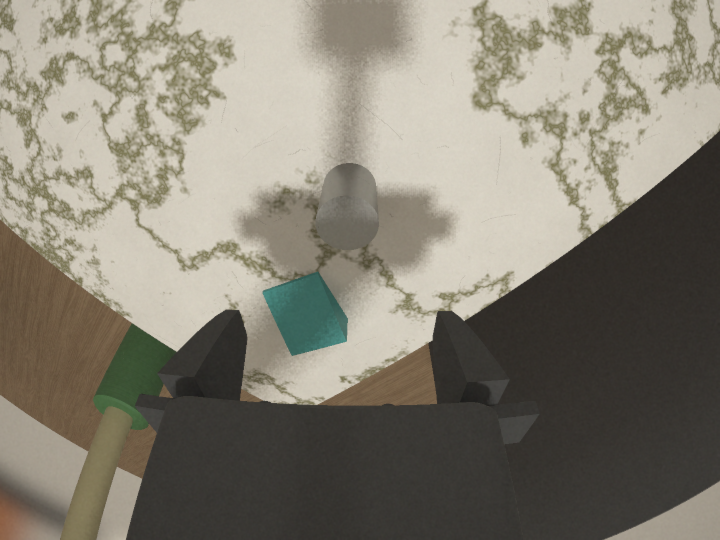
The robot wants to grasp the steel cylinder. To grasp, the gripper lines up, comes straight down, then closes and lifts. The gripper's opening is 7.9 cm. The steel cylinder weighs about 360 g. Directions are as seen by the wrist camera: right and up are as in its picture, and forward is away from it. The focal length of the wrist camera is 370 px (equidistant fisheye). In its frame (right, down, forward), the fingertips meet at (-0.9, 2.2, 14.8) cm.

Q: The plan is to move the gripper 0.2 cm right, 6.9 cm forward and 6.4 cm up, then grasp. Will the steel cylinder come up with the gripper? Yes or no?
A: Yes
